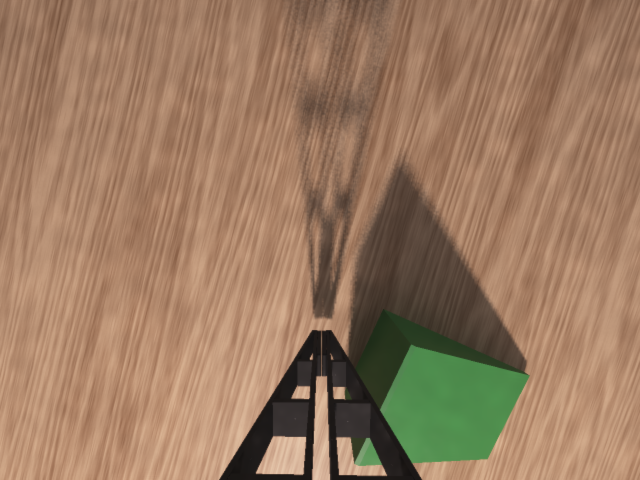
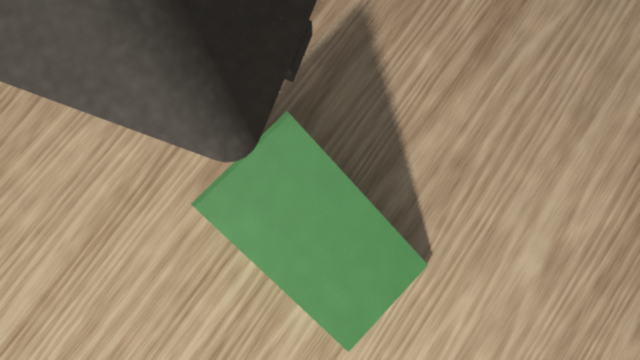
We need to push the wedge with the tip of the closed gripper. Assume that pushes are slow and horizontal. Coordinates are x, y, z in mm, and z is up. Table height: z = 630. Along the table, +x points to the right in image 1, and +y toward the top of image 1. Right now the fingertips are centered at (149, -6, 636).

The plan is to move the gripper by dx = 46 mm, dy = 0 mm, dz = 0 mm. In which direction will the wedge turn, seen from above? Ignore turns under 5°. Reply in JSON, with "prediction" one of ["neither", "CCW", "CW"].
{"prediction": "CW"}
